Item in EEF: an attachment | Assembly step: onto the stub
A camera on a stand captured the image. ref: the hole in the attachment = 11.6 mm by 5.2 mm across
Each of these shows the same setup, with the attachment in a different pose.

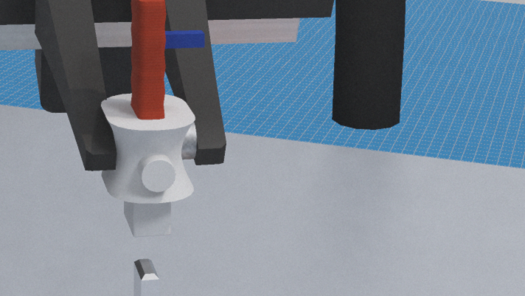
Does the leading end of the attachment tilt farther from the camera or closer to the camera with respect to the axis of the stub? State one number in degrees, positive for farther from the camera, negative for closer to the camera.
0

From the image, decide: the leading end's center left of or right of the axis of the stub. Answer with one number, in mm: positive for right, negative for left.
0

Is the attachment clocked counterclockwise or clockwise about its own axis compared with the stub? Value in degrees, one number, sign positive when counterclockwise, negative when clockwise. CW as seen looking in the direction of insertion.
0

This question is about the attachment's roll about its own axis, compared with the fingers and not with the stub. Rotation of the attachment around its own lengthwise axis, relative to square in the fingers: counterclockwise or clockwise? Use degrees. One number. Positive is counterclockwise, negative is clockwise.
0
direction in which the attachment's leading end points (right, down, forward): [-0.04, 0.94, 0.33]

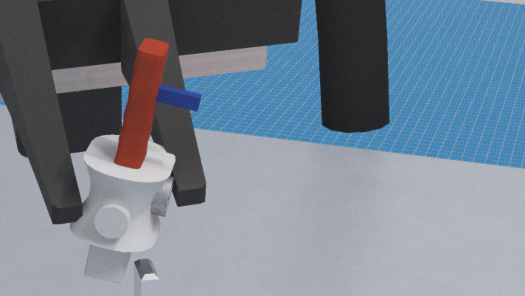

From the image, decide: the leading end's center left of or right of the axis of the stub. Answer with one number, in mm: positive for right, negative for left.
-9

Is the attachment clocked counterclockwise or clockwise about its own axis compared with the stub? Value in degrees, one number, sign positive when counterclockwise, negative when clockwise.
-17

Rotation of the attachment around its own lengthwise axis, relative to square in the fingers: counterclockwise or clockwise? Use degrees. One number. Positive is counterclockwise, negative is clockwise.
-20
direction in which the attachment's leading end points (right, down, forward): [-0.24, 0.92, 0.31]

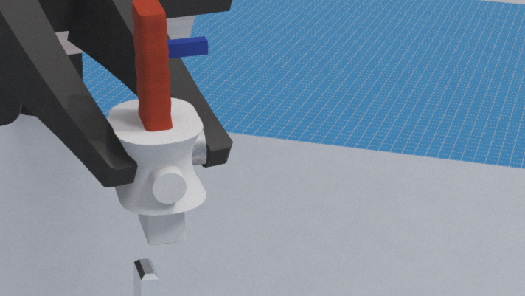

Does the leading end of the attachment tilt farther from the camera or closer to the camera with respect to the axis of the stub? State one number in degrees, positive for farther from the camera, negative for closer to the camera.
4

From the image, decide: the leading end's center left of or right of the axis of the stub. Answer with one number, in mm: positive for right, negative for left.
4

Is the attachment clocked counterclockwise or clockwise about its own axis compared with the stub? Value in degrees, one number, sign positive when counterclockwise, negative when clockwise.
0

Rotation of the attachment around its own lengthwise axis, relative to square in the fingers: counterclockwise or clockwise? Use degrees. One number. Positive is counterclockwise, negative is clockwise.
-21
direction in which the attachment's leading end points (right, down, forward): [0.01, 0.92, 0.40]
